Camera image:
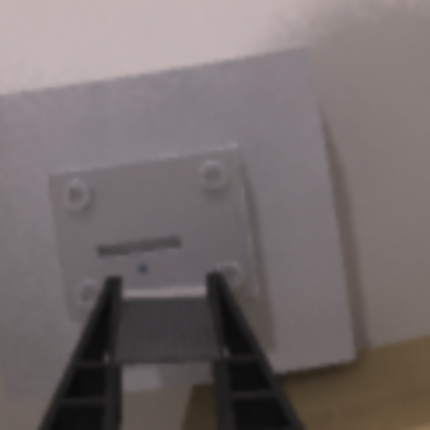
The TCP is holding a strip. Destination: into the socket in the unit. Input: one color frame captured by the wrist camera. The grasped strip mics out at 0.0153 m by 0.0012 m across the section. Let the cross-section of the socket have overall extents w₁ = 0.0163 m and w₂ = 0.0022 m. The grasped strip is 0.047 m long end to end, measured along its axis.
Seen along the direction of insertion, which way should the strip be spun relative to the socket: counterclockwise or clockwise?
It should be spun counterclockwise.

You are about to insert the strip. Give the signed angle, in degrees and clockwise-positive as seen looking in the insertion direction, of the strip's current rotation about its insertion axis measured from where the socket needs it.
+6.2°

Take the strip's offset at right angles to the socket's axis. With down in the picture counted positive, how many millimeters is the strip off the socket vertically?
7.8 mm

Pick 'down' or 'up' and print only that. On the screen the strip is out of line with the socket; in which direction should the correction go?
up

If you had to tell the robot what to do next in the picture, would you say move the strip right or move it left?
I'd say move it left.

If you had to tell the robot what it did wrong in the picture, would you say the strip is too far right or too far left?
I'd say it's too far right.

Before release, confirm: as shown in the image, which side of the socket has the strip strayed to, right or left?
Right

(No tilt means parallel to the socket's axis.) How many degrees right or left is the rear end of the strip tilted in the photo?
5.4° right.

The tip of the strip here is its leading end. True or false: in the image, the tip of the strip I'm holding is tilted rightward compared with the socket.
False

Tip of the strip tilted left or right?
Left

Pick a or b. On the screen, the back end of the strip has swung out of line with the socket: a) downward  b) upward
a

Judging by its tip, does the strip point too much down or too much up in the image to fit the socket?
up
